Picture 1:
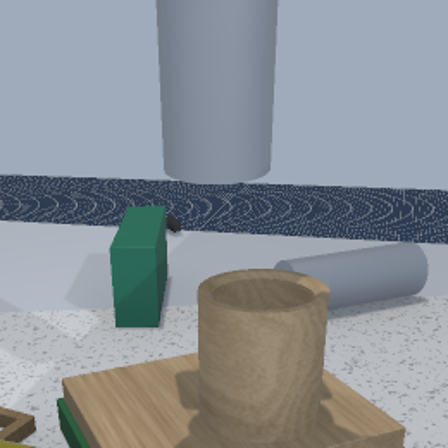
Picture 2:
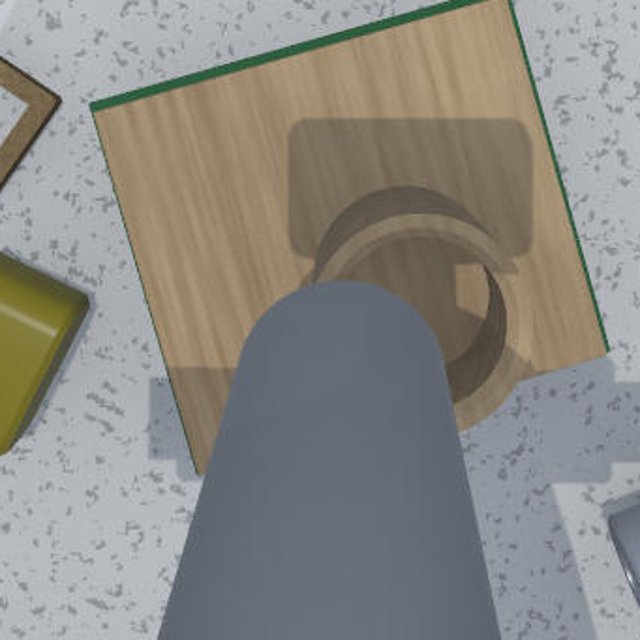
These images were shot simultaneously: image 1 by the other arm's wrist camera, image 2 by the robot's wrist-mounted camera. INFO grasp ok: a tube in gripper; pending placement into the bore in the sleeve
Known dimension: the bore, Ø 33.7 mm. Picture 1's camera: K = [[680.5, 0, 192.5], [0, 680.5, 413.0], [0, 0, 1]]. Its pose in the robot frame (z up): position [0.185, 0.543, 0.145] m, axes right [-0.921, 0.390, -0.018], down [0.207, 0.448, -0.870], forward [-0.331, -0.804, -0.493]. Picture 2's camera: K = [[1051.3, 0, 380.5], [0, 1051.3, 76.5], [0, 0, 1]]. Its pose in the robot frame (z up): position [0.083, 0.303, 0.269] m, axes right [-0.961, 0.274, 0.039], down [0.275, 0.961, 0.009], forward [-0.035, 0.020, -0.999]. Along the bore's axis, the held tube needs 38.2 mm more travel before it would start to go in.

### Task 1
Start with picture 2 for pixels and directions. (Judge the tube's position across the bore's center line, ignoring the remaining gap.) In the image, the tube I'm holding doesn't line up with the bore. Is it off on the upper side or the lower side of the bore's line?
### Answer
upper
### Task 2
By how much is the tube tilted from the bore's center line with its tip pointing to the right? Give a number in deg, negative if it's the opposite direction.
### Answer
1
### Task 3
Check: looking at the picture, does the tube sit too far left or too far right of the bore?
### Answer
Too far left
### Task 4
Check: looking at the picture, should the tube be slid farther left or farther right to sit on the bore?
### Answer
Farther right
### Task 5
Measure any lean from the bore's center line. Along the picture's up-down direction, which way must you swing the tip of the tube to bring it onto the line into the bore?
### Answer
Downward
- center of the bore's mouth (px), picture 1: [263, 289]
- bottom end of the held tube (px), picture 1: [217, 167]
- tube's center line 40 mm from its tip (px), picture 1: [216, 13]
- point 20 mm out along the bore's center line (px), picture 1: [265, 227]
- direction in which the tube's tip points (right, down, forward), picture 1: [0.02, 0.81, 0.59]
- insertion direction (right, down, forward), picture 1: [0.02, 0.87, 0.49]
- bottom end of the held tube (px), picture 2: [341, 381]
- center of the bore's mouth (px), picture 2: [420, 326]
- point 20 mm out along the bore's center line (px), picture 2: [429, 355]
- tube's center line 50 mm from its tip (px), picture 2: [333, 574]
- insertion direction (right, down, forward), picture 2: [-0.04, -0.01, 1.00]
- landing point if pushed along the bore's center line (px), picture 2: [341, 321]
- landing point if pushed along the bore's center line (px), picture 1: [217, 290]
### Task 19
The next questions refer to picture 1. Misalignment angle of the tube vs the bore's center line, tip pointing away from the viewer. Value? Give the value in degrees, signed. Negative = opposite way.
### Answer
6
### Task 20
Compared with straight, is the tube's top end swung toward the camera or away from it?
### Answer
The top end is swung toward the camera.
